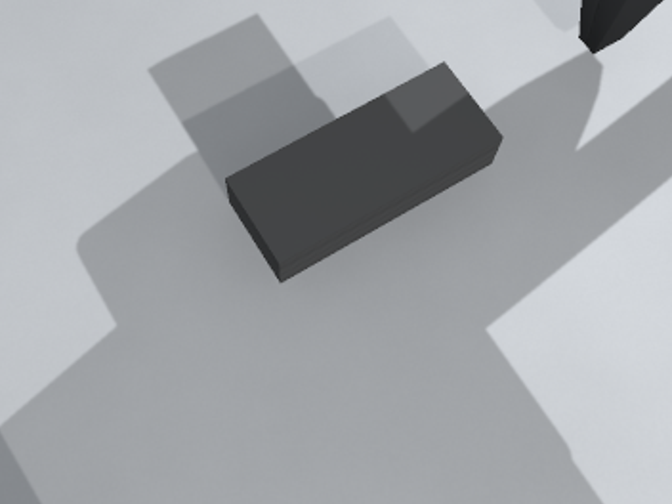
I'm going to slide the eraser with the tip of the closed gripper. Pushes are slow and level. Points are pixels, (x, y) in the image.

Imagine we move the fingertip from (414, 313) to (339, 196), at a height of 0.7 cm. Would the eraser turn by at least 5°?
Yes.
